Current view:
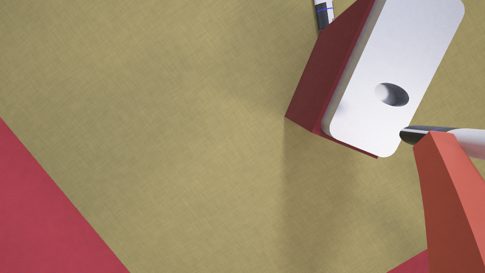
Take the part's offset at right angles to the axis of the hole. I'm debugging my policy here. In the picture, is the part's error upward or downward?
Downward

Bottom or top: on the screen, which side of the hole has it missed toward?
bottom

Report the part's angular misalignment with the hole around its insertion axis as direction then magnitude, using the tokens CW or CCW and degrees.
CCW 15

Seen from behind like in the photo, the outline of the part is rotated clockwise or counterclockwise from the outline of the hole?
counterclockwise

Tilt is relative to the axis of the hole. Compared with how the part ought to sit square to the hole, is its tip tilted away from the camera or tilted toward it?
Away from the camera

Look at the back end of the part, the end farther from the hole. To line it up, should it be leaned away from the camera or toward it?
Away

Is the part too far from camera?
No

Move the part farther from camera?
Yes

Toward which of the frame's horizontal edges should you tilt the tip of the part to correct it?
Toward the top edge

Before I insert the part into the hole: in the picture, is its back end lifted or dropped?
Lifted
